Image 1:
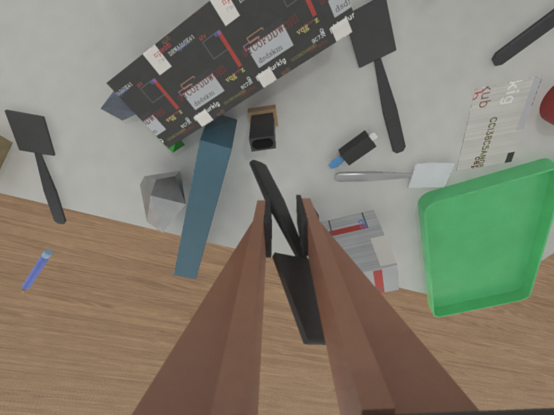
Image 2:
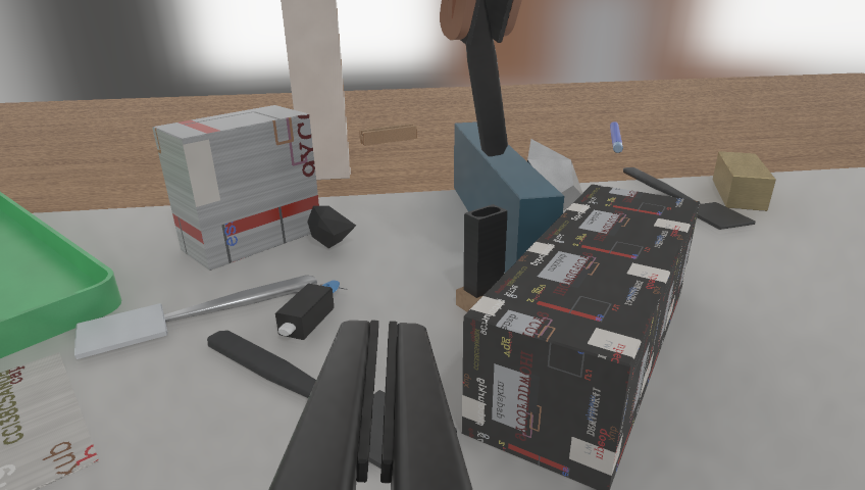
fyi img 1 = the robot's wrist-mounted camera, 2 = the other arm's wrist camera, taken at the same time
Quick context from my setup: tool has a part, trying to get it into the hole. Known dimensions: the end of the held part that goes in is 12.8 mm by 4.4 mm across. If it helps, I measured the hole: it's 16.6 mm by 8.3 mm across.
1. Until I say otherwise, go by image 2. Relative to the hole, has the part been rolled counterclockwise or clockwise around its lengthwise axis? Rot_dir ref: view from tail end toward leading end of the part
Clockwise
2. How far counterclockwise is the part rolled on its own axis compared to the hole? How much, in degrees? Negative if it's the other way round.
-36
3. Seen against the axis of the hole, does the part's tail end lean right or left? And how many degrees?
9° left
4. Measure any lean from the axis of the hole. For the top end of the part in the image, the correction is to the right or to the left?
right
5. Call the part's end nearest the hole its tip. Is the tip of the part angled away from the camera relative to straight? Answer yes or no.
yes
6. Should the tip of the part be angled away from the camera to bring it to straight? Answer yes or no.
no
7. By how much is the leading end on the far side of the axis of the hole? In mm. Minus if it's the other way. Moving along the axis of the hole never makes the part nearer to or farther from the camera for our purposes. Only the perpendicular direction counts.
0.9
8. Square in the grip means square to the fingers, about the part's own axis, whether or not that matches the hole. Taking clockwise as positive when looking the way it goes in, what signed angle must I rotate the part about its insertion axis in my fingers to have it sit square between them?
-30°
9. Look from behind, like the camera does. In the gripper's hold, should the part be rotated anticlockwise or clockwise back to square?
It should be rotated anticlockwise by 30 degrees.
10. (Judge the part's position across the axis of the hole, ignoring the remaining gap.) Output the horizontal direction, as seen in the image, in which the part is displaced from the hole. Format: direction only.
right
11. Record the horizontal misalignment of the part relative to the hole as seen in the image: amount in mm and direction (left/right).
3.7 mm right
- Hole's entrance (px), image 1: (262, 143)
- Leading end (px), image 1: (256, 162)
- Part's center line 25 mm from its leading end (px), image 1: (265, 180)
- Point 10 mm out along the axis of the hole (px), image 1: (262, 150)
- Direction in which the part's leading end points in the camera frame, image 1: [-0.27, -0.57, 0.78]
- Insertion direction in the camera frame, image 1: [-0.03, -0.64, 0.77]
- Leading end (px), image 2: (495, 154)
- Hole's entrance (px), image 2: (486, 211)
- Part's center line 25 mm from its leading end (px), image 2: (488, 105)
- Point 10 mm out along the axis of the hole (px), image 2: (486, 192)
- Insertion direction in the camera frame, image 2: [0.01, 0.90, 0.43]
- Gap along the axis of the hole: 29.3 mm
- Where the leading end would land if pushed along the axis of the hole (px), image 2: (493, 211)
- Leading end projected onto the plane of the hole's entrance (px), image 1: (257, 142)
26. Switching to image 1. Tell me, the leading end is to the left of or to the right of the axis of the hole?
Left
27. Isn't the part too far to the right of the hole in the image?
No
